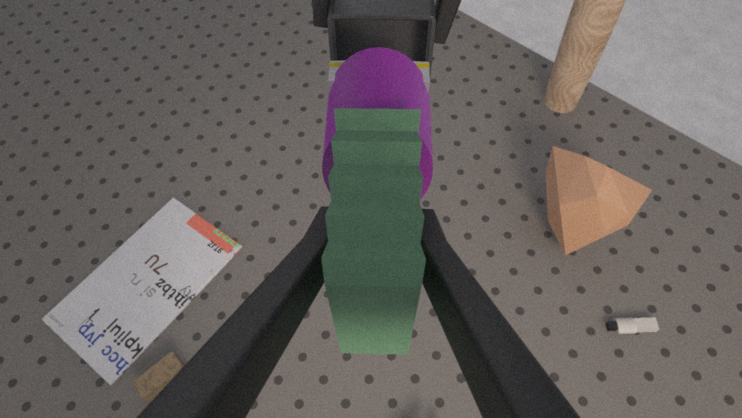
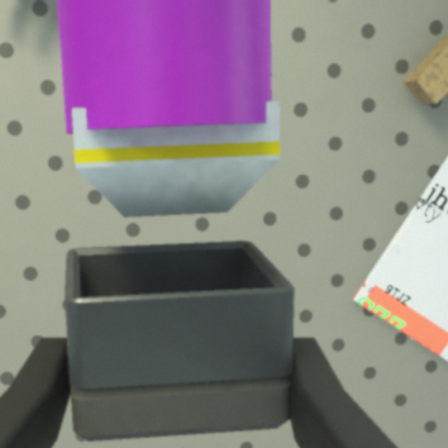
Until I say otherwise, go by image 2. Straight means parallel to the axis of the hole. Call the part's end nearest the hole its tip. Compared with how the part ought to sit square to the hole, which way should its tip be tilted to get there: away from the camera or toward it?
Away from the camera
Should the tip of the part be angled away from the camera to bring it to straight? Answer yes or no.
yes
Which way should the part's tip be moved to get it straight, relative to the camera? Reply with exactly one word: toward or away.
away
